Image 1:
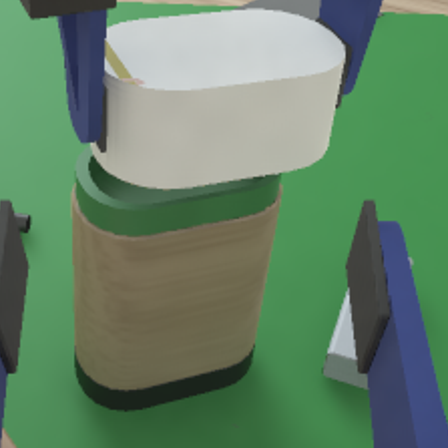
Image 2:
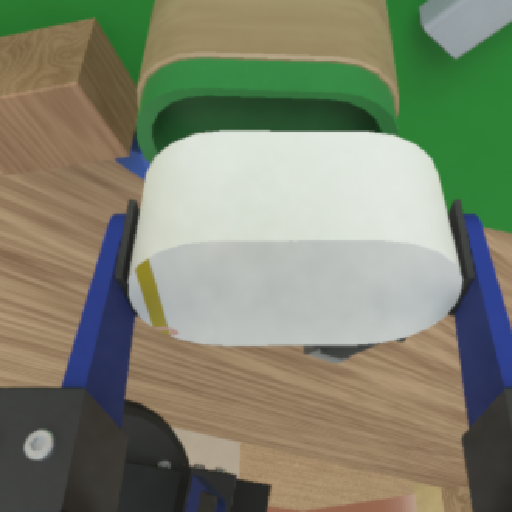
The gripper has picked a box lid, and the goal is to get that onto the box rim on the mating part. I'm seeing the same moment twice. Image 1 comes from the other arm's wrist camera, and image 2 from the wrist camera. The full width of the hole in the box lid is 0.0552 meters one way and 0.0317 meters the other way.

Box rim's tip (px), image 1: x=180, y=162
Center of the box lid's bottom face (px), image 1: x=210, y=140
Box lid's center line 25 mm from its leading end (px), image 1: x=219, y=47
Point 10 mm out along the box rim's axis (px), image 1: x=183, y=130
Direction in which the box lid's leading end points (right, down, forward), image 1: [-0.07, 0.79, 0.61]
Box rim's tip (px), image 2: x=267, y=144
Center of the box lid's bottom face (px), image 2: x=292, y=195
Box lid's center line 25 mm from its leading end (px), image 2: x=296, y=298
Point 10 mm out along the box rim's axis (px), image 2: x=266, y=182
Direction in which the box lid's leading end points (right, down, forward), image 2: [-0.03, -0.80, 0.60]
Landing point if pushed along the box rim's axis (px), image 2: x=292, y=160
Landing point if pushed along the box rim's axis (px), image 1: x=207, y=170
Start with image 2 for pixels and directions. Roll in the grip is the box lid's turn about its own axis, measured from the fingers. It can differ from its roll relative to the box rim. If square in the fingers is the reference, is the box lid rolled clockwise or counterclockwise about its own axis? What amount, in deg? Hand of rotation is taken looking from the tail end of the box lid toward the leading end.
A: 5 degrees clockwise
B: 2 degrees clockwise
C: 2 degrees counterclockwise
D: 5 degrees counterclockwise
B
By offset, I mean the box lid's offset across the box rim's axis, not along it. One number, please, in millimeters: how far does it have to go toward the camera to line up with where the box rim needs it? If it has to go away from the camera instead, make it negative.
+5.0 mm
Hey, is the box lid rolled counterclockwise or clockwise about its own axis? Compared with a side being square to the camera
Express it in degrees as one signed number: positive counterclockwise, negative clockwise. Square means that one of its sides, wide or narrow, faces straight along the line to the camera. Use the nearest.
-3
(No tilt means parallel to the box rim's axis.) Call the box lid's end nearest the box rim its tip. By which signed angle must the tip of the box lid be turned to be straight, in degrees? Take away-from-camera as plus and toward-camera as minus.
-4°
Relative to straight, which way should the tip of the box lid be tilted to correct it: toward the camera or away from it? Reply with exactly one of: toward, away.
toward
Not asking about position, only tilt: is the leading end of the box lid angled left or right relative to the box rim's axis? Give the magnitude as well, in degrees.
Left, 1 degree
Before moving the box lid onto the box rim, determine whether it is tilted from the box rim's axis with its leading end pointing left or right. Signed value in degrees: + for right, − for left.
-1
